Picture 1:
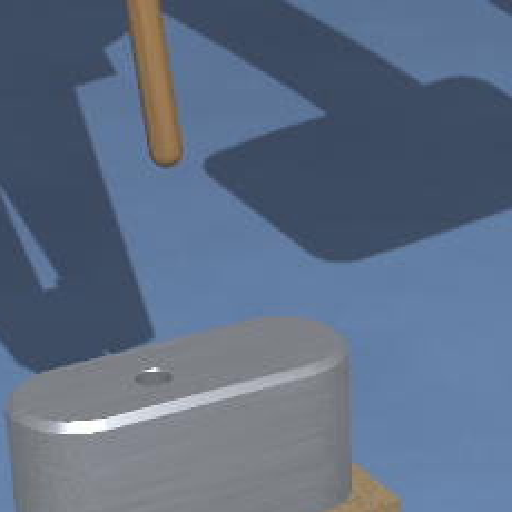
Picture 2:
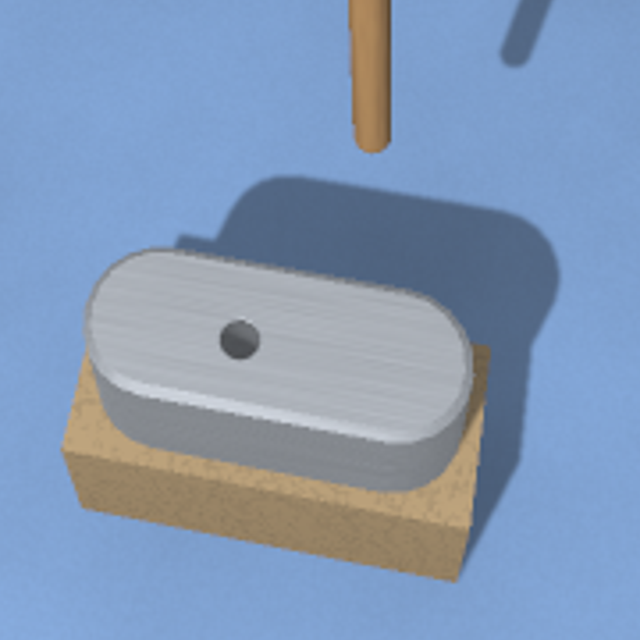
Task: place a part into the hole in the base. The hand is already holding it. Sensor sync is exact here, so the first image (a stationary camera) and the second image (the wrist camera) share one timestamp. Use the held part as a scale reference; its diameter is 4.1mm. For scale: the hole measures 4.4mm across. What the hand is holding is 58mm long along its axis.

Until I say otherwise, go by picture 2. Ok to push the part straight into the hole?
No. Tilt the part's top 2° right and 7° closer to the camera, pivoting on its tip. Shift the part 15 mm left and 15 mm closer to the camera. Then guide it straight in.
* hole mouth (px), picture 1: (153, 377)
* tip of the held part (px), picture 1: (168, 166)
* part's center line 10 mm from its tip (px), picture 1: (155, 86)
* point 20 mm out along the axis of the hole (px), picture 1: (143, 220)
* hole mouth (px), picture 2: (240, 339)
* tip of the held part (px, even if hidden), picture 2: (372, 144)
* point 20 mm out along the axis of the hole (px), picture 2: (233, 270)
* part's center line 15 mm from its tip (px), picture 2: (370, 64)
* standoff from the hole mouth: 18 mm
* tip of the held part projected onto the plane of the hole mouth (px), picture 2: (368, 213)
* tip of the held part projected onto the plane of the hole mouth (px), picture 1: (176, 304)
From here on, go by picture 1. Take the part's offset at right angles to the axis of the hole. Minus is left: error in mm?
3 mm
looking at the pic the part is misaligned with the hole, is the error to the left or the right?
to the right
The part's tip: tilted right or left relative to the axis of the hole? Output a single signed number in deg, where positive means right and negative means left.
5
